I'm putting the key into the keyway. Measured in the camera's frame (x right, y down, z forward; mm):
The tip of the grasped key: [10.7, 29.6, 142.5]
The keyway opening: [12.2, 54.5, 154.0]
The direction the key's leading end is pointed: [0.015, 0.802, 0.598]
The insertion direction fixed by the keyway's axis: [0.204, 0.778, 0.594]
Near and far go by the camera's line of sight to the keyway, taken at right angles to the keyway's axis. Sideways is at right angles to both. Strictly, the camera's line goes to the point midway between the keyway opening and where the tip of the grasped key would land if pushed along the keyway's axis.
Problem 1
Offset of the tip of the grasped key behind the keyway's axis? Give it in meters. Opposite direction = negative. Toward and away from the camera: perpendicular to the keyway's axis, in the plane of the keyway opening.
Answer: 0.005
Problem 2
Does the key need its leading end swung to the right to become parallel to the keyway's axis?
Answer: Yes
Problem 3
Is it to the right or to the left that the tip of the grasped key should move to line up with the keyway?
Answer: Left
